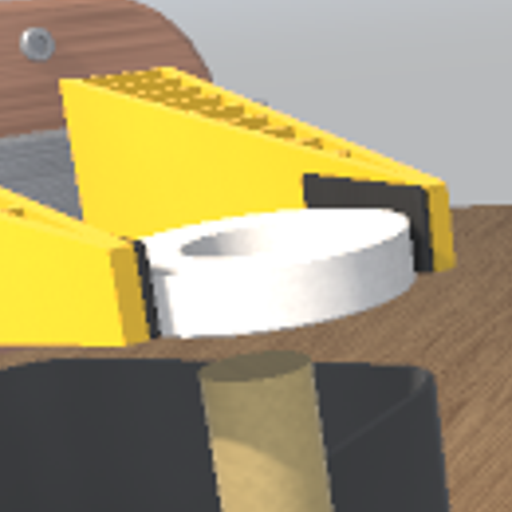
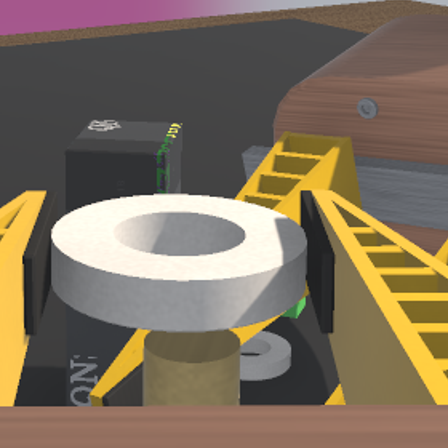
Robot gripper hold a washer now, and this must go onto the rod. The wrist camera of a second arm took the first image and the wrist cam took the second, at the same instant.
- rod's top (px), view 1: [255, 365]
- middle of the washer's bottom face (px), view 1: [267, 297]
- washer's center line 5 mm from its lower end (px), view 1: [259, 250]
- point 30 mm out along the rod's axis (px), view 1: [210, 80]
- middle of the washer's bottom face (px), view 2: [178, 280]
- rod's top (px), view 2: [192, 341]
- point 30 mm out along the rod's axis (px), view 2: [195, 106]
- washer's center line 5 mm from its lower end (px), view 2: [179, 241]
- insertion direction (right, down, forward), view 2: [-0.01, 0.99, 0.15]
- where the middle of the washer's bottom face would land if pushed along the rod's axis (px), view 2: [177, 336]
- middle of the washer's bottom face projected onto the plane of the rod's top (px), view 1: [277, 364]
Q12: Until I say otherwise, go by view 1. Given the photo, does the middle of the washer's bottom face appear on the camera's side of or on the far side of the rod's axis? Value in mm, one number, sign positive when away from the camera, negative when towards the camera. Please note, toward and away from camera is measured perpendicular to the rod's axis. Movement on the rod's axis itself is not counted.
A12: -1
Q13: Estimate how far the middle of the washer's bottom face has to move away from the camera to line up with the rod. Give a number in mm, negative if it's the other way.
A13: 1
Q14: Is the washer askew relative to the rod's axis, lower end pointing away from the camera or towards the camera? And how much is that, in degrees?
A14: 0.4° away
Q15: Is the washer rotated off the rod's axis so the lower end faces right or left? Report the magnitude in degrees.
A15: 0.7° right
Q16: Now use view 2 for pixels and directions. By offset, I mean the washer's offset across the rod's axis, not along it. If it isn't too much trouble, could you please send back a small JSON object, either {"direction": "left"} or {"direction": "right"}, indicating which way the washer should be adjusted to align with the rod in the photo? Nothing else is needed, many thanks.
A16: {"direction": "right"}
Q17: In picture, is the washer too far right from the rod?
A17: No
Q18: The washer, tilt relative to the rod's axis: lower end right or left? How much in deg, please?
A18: 0.8° left
